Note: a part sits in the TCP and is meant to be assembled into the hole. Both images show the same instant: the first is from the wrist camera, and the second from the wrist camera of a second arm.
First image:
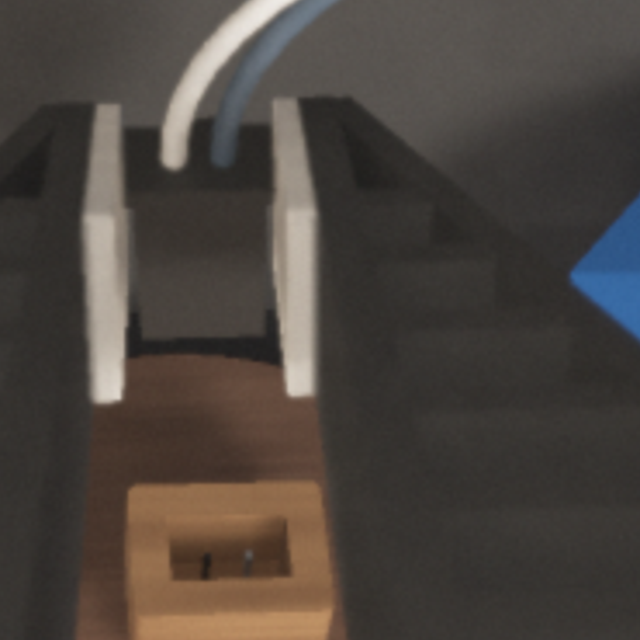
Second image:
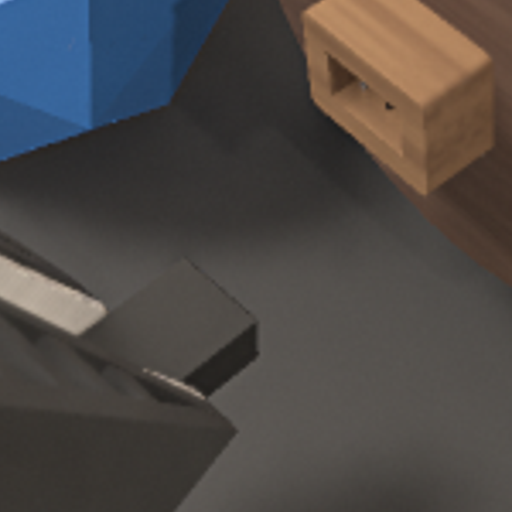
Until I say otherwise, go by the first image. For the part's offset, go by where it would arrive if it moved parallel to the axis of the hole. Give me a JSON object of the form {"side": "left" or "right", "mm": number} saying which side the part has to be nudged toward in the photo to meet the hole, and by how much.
{"side": "right", "mm": 5}

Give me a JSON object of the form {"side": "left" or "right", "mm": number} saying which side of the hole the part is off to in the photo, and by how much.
{"side": "left", "mm": 5}

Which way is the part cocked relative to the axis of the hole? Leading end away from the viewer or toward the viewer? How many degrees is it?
4° away

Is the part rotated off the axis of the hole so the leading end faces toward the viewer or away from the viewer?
away

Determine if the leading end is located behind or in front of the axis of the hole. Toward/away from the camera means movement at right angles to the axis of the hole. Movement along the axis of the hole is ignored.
behind

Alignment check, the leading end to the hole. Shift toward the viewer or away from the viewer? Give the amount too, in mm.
11 mm toward
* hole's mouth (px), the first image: [229, 547]
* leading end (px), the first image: [202, 309]
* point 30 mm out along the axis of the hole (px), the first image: [253, 365]
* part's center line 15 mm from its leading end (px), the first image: [199, 211]
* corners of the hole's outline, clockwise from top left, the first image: [166, 517], [285, 513], [293, 577], [171, 581]
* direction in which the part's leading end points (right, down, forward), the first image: [0.01, 0.59, 0.81]
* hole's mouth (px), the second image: [364, 104]
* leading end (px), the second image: [223, 305]
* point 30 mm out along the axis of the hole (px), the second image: [138, 256]
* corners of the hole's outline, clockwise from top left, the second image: [326, 51], [399, 111], [402, 156], [331, 96]
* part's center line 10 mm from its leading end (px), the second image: [150, 361]
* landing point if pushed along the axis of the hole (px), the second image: [389, 187]
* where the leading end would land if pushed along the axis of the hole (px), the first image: [188, 451]
